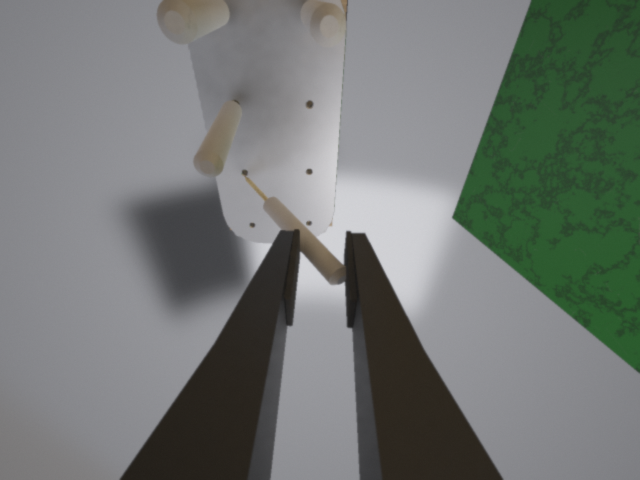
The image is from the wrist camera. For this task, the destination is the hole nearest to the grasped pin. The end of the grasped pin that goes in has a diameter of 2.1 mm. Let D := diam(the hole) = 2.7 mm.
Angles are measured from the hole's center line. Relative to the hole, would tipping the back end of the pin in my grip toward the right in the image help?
No
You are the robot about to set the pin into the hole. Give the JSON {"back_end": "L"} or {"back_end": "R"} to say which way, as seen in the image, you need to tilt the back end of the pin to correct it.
{"back_end": "L"}
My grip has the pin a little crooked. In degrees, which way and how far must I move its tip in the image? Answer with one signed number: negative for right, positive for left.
-28°
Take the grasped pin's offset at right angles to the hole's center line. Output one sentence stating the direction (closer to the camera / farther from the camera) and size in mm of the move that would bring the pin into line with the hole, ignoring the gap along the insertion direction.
Move it 1.1 mm closer to the camera.
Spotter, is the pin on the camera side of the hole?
No
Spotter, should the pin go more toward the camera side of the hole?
Yes
